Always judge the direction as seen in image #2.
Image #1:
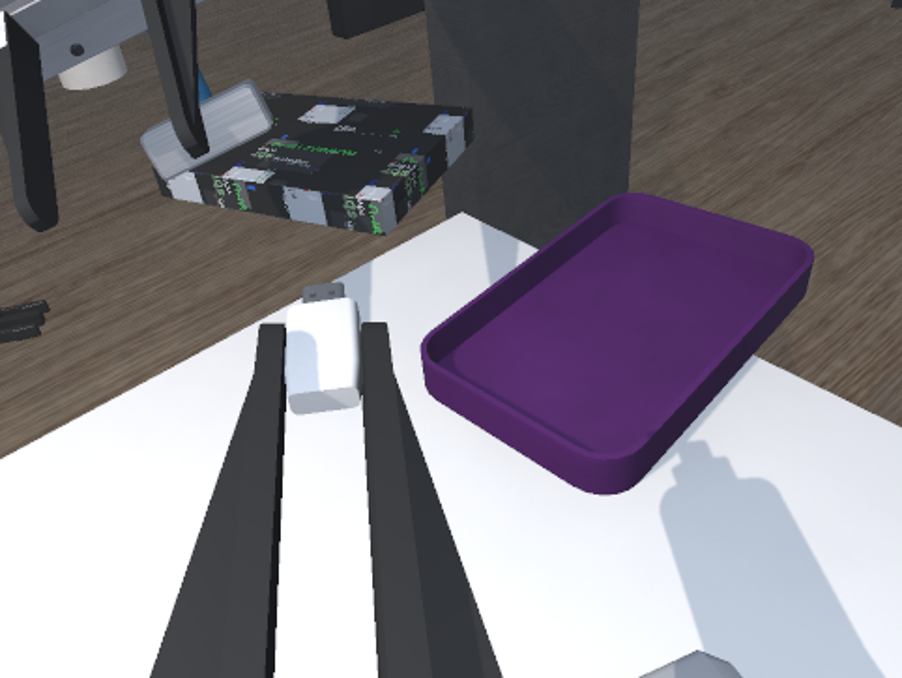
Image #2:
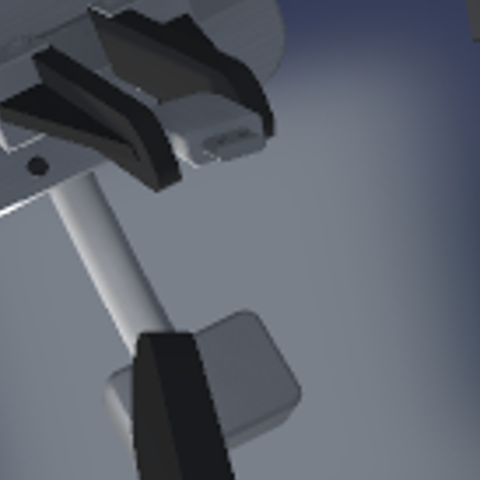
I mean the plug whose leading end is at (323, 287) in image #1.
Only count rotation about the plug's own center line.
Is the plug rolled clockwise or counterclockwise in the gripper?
Clockwise
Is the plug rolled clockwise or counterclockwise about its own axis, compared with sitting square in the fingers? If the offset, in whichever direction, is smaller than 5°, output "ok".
Clockwise
